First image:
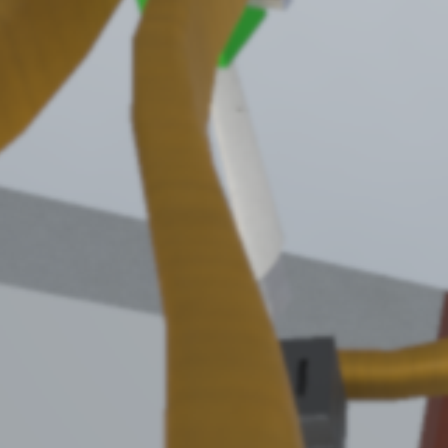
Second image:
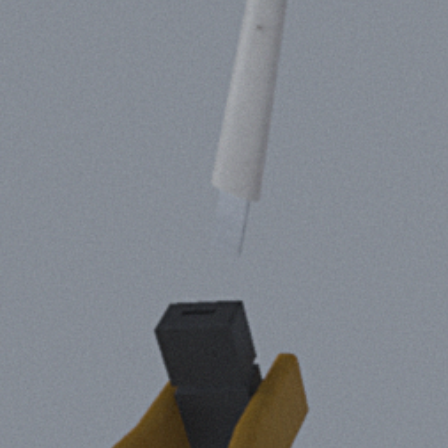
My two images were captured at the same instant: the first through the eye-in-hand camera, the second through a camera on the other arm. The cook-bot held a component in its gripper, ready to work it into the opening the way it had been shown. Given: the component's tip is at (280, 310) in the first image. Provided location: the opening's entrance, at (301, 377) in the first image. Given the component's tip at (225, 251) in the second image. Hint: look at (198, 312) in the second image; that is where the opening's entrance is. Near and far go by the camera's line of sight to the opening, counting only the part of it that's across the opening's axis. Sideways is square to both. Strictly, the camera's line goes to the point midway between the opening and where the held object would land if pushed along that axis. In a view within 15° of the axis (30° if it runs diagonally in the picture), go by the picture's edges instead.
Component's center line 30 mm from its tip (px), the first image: (225, 94)
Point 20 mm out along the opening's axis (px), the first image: (283, 303)
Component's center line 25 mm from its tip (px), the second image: (258, 52)
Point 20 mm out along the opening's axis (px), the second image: (156, 162)
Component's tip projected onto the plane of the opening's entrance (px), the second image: (239, 303)
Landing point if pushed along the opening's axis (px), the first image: (287, 337)
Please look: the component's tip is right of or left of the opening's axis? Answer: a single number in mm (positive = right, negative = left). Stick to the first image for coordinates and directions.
-0.4
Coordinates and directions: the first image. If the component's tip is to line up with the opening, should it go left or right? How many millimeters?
Right, 0.4 mm
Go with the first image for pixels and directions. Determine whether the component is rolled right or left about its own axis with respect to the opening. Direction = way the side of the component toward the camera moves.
Left
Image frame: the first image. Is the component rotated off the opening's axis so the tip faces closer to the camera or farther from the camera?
Closer
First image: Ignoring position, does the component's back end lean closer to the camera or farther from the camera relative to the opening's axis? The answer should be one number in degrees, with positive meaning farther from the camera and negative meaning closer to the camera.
20
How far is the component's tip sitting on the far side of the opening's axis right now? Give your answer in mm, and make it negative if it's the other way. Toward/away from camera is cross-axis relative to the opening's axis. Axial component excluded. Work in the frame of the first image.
4.8
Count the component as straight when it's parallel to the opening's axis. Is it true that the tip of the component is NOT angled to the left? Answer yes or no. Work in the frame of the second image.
no
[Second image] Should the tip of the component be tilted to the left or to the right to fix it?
The tip should be tilted to the right.
